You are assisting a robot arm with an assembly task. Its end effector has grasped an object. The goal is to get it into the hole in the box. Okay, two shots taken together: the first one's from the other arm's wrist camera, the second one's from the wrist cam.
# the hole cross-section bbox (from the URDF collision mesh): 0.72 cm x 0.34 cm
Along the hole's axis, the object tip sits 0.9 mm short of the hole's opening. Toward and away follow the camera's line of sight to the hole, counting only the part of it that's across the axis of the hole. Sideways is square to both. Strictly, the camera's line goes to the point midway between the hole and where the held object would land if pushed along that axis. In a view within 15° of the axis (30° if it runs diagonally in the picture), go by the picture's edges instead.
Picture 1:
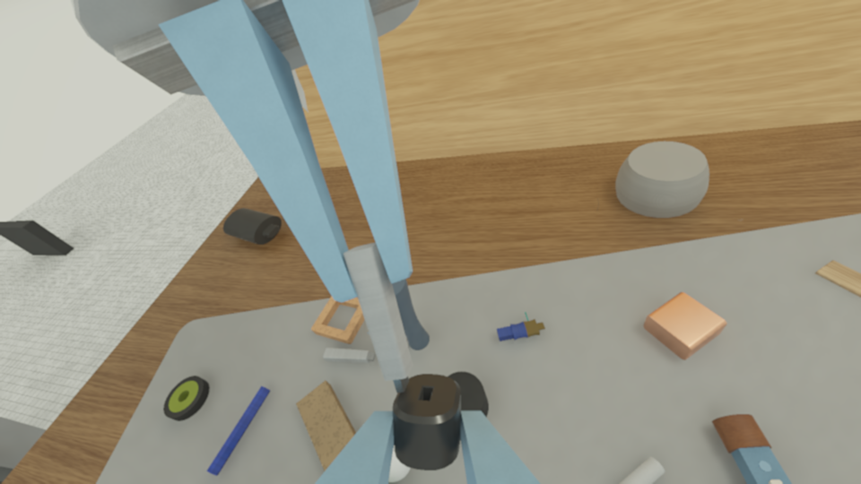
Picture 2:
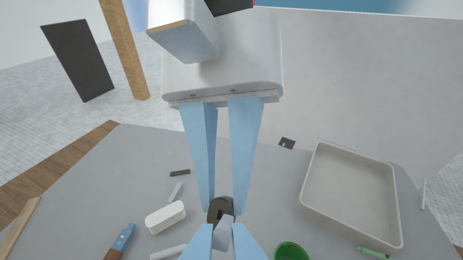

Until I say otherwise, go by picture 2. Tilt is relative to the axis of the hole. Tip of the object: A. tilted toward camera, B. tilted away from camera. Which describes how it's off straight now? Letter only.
B

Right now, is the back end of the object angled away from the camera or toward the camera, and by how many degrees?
Toward the camera, 11 degrees

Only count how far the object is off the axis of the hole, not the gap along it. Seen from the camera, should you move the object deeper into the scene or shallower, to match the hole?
Deeper

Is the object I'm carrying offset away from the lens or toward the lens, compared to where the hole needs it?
It's offset toward the lens.

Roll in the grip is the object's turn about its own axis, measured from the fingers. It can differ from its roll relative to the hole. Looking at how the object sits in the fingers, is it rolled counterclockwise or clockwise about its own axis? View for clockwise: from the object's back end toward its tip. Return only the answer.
clockwise
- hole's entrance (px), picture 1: [426, 393]
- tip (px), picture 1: [403, 386]
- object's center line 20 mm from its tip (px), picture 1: [386, 330]
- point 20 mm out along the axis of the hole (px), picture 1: [424, 333]
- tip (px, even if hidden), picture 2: [228, 219]
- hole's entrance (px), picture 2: [219, 214]
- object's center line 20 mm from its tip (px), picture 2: [225, 226]
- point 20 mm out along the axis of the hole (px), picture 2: [209, 220]
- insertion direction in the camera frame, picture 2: [0.29, 0.24, 0.93]
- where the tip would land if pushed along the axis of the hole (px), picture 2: [228, 219]
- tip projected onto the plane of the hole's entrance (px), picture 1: [403, 389]
